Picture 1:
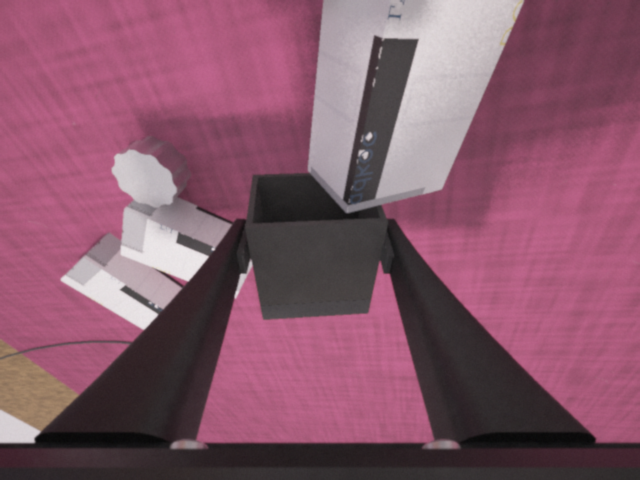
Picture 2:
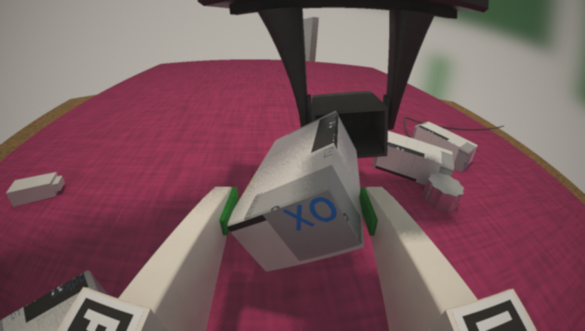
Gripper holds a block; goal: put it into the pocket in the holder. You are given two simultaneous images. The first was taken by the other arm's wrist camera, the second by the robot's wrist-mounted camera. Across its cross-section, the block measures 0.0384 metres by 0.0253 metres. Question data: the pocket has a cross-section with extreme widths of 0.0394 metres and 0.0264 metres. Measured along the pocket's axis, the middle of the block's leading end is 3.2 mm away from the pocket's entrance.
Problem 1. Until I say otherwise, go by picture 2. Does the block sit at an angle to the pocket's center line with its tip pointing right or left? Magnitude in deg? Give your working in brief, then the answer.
Tip at (315, 144)
50 mm back along its center line: (302, 196)
If it were straight, that would be at (314, 195)
The difference has a component of 11.8 px left
At about 2.56 px/mm, that's 11.8 / 2.56 = 4.6 mm
Its tail end leans asin(4.6 / 50) = 5° that way, so its tip points right
Final answer: right, 5°
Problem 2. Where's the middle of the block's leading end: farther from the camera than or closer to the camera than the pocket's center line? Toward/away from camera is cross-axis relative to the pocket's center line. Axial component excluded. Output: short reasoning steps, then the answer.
Picture 2: tip at (315, 144), pocket at (351, 135)
Picture 1: tip at (374, 181), pocket at (314, 196)
Let g be the gap along the axis, d the offset away from picture 2's camera, and s the offset to the right in picture 2
s ≈ -21.0 mm
In picture 2 it looks -1.8 mm out along the axis: 0.37 g + 0.91 d + 0.18 s = -1.8
In picture 1 it looks 5.1 mm out along the axis: 0.82 g + 0.57 d - 0.09 s = 5.1
Solving: g = 3.3 mm, d = 0.8 mm
Final answer: farther
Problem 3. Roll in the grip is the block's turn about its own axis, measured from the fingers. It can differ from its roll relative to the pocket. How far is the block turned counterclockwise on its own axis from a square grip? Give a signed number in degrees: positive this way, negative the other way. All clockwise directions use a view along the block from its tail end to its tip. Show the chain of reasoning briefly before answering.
Across its tip, its midline runs from (287, 157) to (345, 130)
Square in the fingers, that would run from (283, 142) to (348, 146)
So it's rolled about 30° counterclockwise
Final answer: 30
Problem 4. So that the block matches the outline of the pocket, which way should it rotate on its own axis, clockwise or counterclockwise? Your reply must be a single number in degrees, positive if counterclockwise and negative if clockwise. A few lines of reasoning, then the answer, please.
Across its tip, its midline runs from (287, 157) to (345, 130)
Matched to the pocket, that would run from (283, 146) to (348, 143)
So it's rolled about 23° counterclockwise
Final answer: -23
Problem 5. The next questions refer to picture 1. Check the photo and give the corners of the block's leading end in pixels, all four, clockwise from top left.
(309, 172), (394, 157), (438, 190), (346, 213)
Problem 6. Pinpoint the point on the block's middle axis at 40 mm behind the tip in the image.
(409, 46)
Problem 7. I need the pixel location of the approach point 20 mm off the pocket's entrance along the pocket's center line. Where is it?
(314, 139)
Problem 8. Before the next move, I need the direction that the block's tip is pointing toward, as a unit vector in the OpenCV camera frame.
[-0.10, 0.74, 0.66]
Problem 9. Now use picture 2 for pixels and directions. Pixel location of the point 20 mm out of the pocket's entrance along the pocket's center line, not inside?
(356, 149)
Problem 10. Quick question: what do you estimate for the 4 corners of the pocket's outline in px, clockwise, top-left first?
(314, 115), (384, 110), (384, 153), (319, 158)
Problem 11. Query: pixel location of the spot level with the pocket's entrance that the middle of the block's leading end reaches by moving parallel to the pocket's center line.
(315, 142)
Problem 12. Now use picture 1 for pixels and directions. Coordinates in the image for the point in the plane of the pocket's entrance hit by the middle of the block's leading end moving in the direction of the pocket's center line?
(372, 189)
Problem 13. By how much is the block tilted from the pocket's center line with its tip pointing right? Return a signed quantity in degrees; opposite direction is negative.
-5
